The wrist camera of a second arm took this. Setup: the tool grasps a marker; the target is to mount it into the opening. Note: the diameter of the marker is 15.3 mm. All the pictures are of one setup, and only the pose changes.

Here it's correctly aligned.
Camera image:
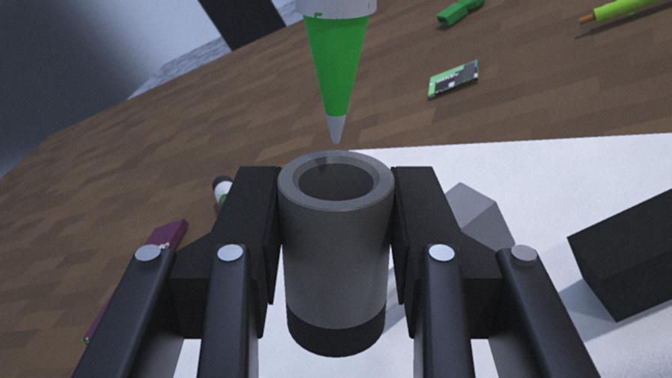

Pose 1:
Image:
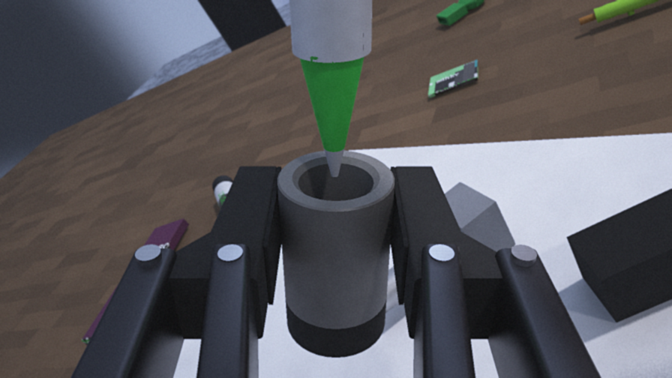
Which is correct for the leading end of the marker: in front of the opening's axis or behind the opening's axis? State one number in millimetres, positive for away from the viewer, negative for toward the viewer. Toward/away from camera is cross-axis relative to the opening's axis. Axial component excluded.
-2
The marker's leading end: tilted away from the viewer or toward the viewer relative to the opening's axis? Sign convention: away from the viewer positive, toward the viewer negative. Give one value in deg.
0
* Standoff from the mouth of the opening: 2 mm

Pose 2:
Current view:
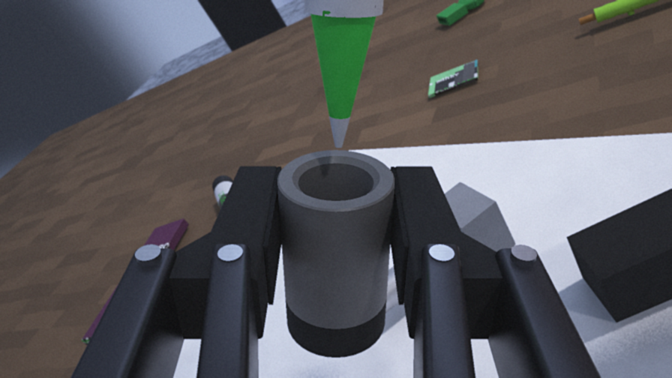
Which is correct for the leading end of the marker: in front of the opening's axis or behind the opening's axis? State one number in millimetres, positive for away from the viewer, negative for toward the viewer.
0
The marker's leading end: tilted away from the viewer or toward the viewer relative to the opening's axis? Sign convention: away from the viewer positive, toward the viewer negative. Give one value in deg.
-6
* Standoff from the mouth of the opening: 8 mm

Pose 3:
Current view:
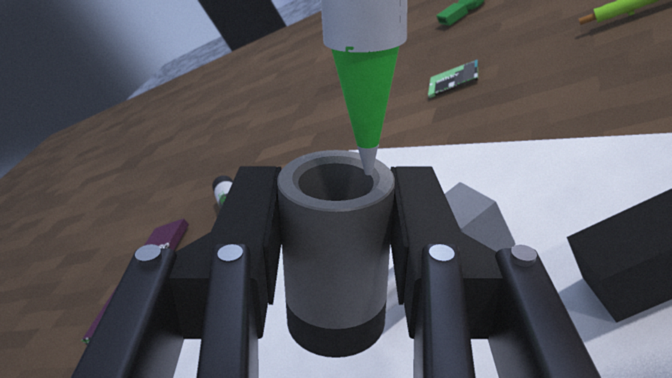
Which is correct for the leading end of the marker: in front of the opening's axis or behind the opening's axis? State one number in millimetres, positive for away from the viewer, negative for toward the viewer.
-6
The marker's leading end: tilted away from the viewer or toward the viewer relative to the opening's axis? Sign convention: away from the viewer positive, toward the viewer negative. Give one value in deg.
-1
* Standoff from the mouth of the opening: 5 mm
